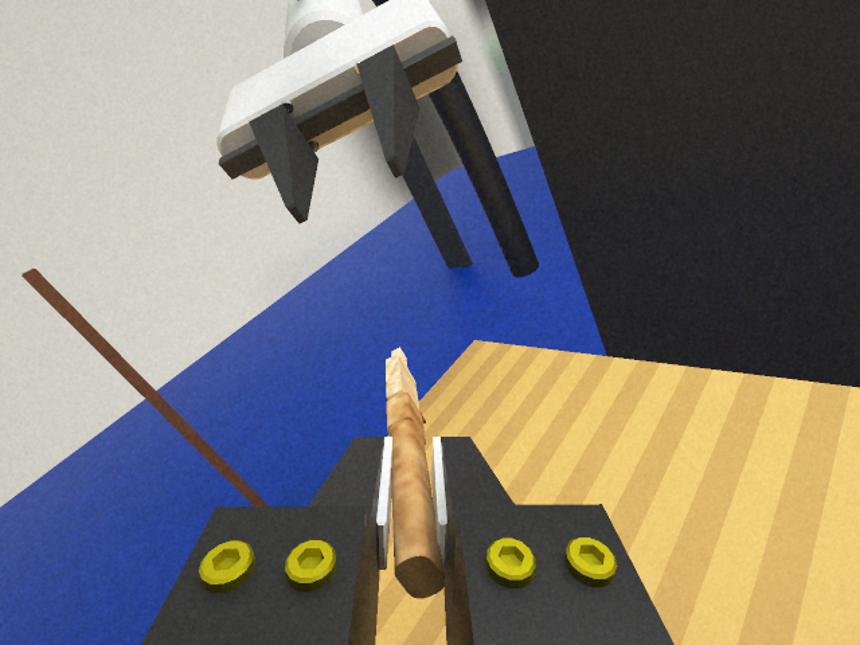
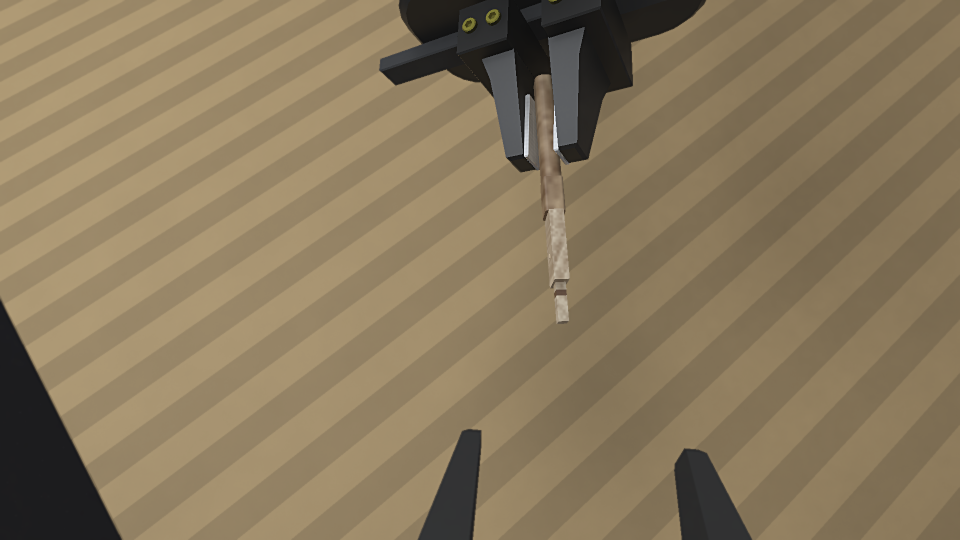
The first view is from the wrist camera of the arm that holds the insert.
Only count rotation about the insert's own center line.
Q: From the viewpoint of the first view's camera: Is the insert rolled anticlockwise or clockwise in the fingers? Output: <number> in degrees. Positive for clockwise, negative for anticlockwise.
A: -28
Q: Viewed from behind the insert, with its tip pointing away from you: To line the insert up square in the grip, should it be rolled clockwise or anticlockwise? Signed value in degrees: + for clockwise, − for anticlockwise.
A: 28
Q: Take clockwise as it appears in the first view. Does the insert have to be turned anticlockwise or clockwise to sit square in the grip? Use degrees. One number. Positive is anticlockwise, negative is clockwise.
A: -28
